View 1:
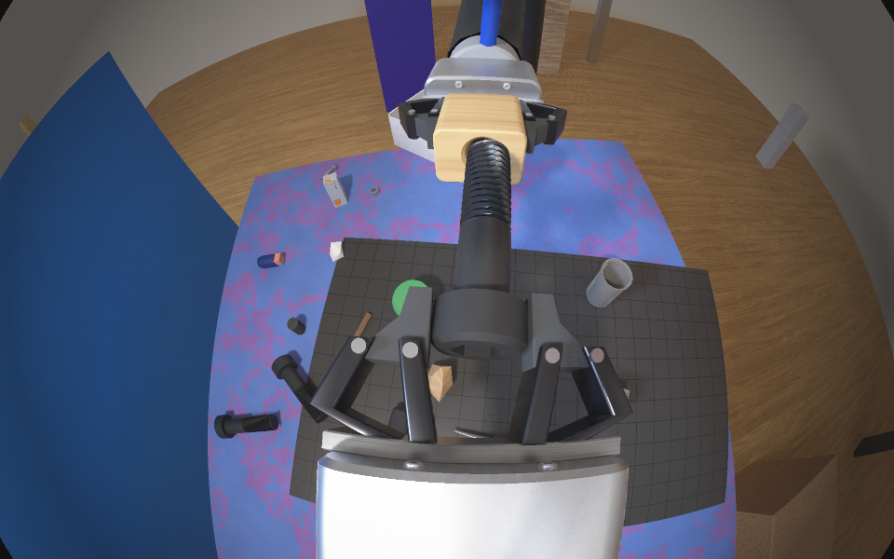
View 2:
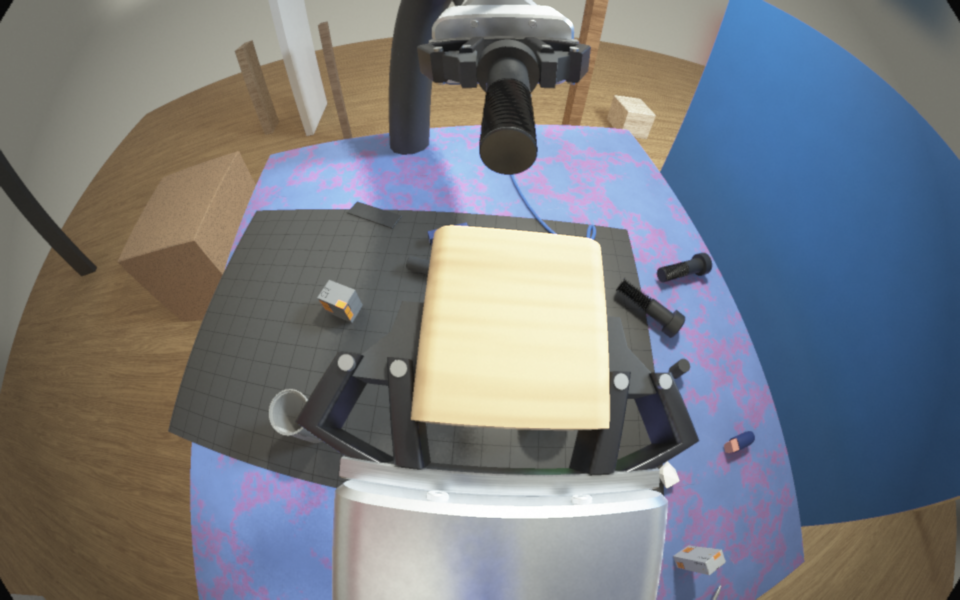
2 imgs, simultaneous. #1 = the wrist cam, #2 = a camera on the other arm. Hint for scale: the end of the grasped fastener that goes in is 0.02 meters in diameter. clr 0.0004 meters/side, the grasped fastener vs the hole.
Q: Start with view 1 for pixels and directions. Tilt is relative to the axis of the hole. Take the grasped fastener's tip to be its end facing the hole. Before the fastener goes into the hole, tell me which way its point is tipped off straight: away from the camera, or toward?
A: Toward

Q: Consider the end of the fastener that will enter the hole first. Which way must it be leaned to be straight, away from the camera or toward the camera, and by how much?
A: Away from the camera, 10°

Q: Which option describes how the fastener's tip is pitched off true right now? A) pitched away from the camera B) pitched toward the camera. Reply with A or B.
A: B

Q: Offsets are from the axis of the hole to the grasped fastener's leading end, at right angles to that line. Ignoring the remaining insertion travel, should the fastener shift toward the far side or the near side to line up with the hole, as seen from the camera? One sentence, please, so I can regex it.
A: It should shift toward the far side.

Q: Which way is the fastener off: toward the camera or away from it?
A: Toward the camera, 18.6 mm.

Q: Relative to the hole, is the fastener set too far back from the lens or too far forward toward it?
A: Too far forward toward the lens, 18.6 mm.

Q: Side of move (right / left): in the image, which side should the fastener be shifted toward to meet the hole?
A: Left
